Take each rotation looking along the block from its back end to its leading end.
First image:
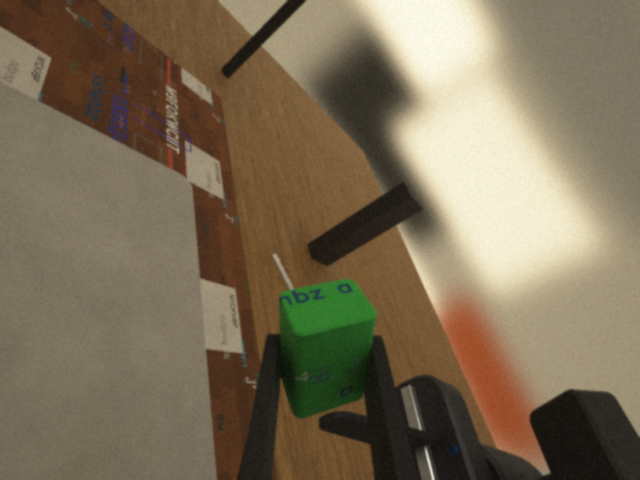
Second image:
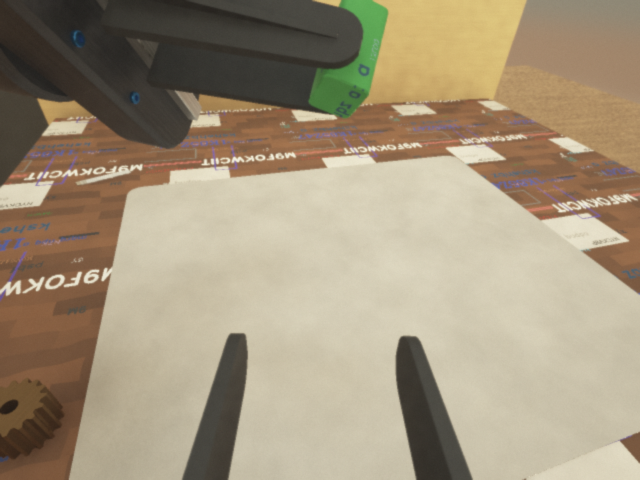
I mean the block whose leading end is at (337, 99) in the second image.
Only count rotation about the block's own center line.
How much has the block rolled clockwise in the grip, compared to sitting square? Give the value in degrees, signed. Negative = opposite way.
-19.7
